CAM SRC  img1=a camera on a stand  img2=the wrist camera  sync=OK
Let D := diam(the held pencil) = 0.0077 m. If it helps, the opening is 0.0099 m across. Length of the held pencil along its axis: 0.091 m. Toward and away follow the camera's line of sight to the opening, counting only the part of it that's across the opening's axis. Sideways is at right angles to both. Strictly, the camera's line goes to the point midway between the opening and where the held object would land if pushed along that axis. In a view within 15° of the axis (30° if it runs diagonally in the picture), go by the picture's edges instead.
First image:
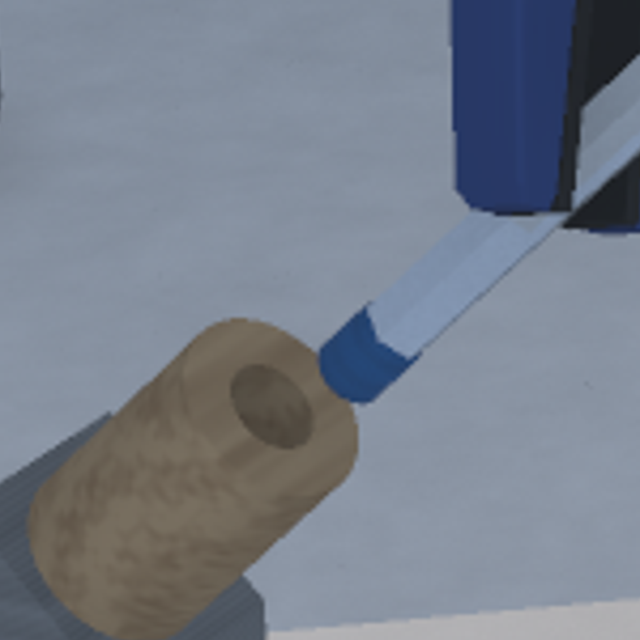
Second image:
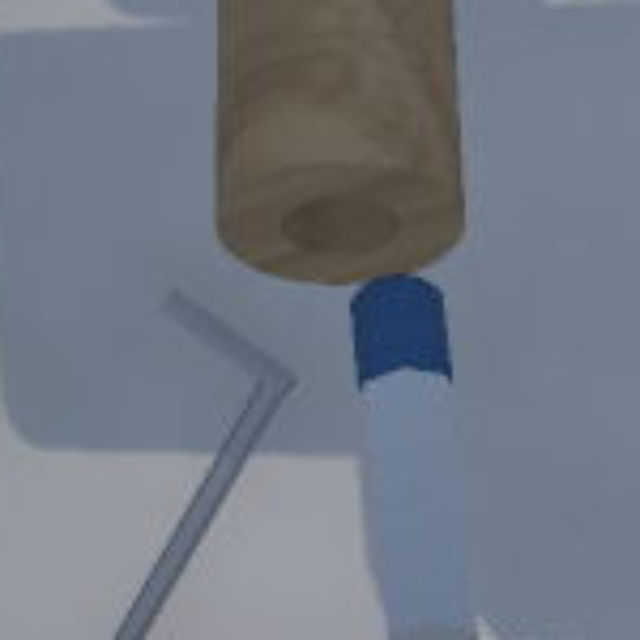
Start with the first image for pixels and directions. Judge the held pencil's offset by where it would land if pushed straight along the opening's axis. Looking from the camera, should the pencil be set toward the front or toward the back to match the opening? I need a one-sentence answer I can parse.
It should be set toward the front.
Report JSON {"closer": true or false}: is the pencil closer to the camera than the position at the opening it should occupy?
{"closer": false}
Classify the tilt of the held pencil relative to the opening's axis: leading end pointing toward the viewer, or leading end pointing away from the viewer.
toward
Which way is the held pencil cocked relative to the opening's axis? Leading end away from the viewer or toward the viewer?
toward
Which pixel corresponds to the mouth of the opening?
(272,406)
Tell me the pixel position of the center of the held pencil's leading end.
(342,377)
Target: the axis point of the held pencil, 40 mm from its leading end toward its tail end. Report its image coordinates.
(588,151)
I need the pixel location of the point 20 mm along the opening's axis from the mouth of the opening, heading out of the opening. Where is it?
(385,300)
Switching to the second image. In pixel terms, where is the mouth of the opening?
(340,226)
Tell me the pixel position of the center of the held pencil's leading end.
(395,291)
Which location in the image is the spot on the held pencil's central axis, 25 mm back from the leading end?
(425,576)
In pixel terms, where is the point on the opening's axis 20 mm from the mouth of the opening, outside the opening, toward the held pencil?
(345,446)
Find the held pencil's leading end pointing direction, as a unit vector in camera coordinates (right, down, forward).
[-0.05, -0.82, 0.58]
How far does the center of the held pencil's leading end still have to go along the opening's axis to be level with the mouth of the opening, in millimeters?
6.3 mm
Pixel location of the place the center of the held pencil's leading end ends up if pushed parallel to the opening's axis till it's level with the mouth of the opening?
(393,224)
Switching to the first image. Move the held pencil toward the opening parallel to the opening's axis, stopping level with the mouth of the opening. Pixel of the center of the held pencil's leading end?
(307,410)
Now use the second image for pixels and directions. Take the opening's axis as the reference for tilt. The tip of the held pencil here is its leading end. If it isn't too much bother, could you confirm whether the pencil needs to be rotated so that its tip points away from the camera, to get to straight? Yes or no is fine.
No
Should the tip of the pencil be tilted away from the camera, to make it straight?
No
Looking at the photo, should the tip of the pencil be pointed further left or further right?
It should be pointed further right.
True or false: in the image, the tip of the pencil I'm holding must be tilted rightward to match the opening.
True
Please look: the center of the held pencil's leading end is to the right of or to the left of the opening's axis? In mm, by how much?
right, 4.4 mm
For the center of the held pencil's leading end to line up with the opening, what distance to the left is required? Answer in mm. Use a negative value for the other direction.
4.4
